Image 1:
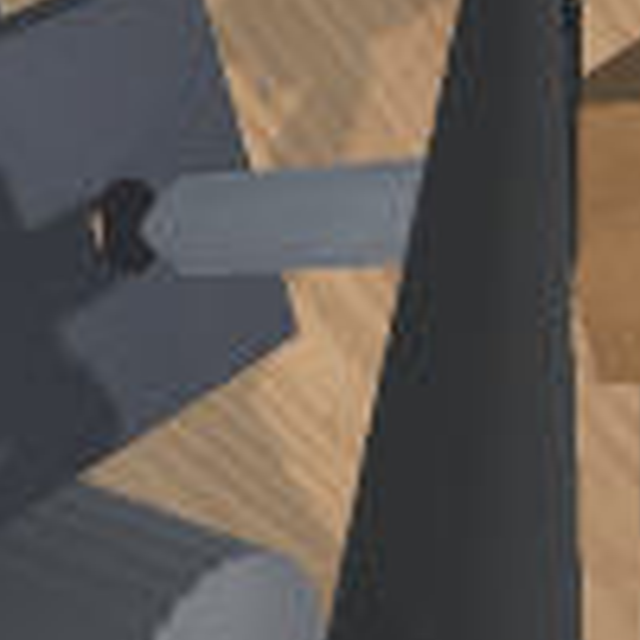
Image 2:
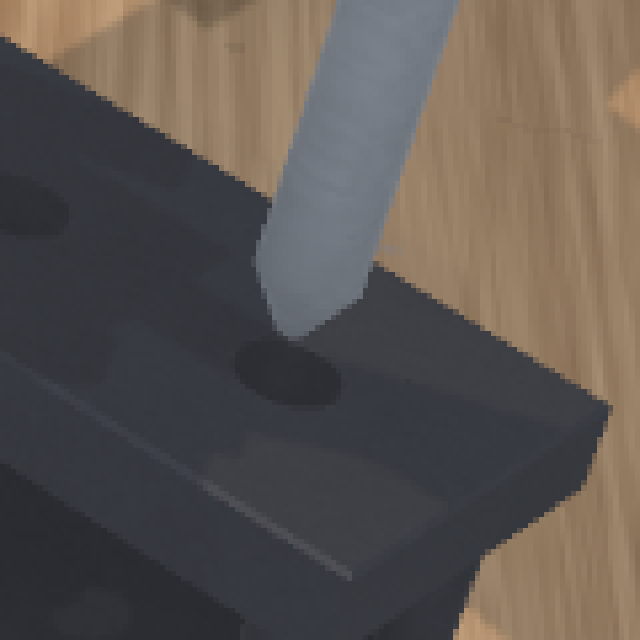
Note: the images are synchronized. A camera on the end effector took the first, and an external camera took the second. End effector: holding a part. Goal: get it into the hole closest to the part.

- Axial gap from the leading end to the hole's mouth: 3.0 mm
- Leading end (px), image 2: (290, 329)
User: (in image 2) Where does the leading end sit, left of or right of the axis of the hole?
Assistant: Left
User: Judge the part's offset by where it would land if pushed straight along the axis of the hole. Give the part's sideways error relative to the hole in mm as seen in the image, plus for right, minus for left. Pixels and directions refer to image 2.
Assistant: -0.7 mm
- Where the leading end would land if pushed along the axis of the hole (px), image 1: (122, 230)
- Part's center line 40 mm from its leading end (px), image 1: (592, 199)
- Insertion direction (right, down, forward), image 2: [-0.29, 0.86, 0.41]
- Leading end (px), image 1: (150, 228)
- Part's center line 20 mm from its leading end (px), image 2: (377, 65)
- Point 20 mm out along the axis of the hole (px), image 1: (330, 211)
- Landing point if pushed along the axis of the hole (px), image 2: (277, 368)
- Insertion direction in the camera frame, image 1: [-0.84, 0.09, 0.54]
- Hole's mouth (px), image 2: (287, 374)
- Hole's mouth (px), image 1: (129, 226)
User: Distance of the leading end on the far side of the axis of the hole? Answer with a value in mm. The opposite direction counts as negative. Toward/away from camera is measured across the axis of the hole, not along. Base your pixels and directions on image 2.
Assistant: 0.3
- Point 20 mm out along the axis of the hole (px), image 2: (376, 113)
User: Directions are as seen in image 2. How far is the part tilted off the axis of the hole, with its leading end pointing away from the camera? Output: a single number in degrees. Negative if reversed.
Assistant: 0
